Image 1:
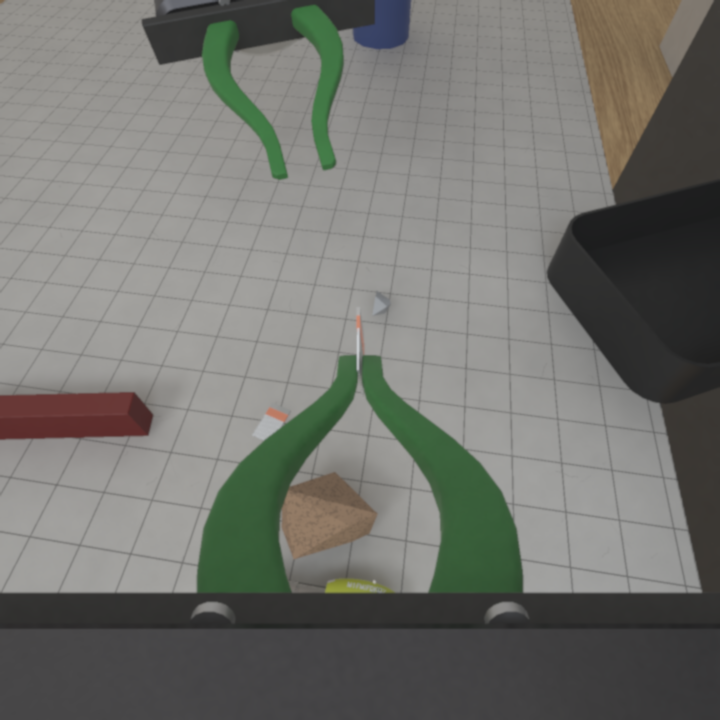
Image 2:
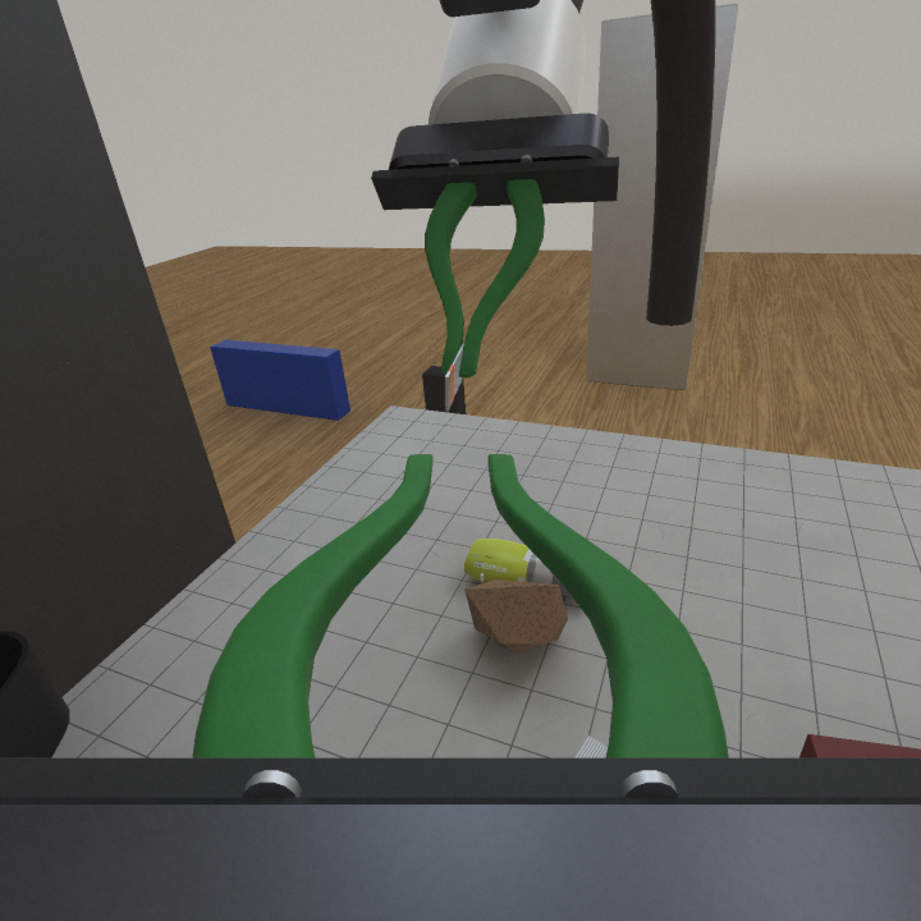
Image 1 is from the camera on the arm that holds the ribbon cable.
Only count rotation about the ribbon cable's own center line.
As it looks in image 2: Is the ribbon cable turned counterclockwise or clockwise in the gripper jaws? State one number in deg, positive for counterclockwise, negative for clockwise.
-6
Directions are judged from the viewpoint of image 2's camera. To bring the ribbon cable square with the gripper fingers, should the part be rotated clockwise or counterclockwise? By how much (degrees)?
counterclockwise, 6°
